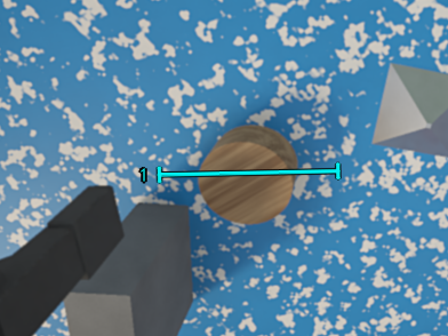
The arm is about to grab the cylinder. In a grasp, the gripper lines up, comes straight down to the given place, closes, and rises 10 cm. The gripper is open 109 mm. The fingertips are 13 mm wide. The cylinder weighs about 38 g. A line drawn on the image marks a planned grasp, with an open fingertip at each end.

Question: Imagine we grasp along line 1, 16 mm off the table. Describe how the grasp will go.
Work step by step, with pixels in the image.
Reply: Open fingertips: (159, 174) and (338, 171)
Way in: clear.
The fingers overlap it by 10 mm from their tips.
Width at the pads: 55 mm
Once gripped, the pads press on it head-on.
Weight: about 38 g
Center of mass: (250, 174), 3 mm horizontally from the middle of where it's gripped
The pads can hold that.
Answer: It's held firmly, and lifts cleanly.
